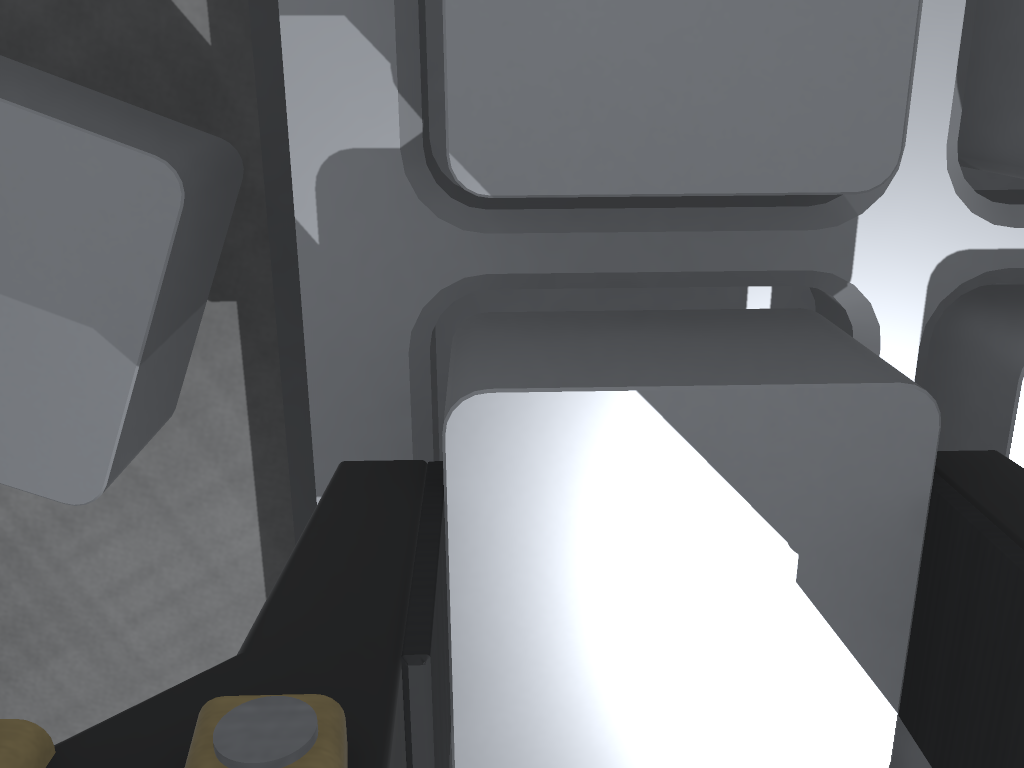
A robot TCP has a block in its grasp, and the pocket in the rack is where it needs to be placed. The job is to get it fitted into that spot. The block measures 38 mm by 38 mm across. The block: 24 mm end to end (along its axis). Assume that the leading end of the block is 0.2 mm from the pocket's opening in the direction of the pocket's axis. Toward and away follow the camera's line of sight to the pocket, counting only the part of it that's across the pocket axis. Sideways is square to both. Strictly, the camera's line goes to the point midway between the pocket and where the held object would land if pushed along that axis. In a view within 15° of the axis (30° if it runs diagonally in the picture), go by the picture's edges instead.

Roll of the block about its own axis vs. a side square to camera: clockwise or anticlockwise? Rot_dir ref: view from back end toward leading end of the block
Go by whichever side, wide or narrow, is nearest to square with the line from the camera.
Clockwise
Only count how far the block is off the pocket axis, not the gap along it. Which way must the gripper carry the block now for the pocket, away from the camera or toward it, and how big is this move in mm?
Away from the camera, 1.0 mm.
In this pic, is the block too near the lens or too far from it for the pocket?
Too near
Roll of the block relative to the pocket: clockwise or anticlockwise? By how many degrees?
0 degrees
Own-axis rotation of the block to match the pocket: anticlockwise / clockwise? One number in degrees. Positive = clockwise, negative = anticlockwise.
0
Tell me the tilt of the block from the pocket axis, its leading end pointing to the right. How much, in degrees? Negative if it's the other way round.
0
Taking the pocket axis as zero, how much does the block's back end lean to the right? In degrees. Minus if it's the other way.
0
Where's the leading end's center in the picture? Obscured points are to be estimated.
x=637, y=486
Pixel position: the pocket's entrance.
x=640, y=494
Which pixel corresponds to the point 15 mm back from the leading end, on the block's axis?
x=663, y=556
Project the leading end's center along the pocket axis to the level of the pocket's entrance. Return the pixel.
x=636, y=485
